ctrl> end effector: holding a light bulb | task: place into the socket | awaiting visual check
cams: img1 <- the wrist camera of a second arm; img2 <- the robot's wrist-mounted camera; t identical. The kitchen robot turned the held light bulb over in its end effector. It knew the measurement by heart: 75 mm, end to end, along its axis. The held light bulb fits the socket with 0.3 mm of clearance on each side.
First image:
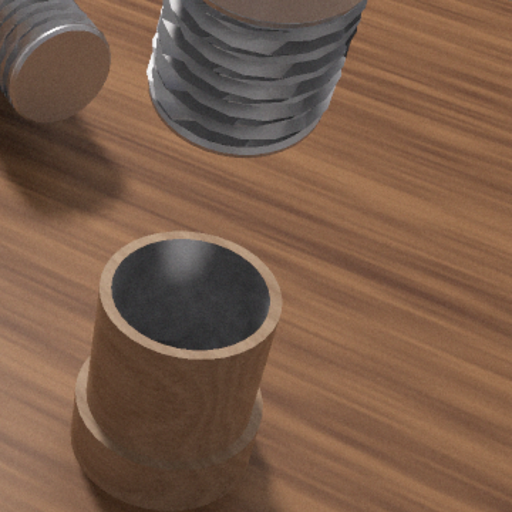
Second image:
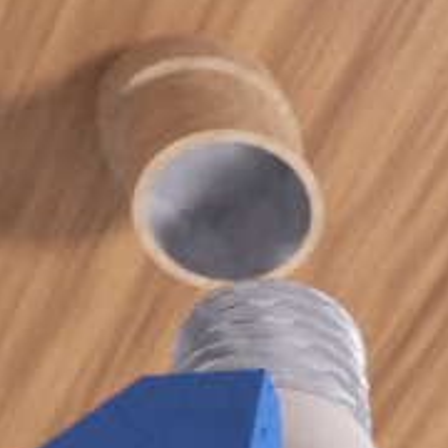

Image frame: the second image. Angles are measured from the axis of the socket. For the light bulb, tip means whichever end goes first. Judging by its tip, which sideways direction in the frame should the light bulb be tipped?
Left
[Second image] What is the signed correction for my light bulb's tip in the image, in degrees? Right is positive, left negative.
-11.8°
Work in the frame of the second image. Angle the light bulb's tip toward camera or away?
toward
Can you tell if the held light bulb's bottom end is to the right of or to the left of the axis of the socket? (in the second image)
left
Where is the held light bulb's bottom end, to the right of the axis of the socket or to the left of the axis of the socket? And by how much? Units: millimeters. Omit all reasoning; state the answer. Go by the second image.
left, 1 mm
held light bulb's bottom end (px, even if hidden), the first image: (235, 92)
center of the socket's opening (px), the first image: (190, 292)
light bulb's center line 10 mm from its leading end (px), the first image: (250, 40)
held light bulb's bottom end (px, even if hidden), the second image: (272, 348)
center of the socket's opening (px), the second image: (232, 214)
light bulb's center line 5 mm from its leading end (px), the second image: (272, 369)
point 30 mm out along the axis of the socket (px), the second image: (266, 306)
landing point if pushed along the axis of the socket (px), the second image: (225, 216)
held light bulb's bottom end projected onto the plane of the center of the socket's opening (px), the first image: (192, 297)
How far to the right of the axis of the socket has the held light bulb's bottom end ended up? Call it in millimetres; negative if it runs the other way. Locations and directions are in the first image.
0
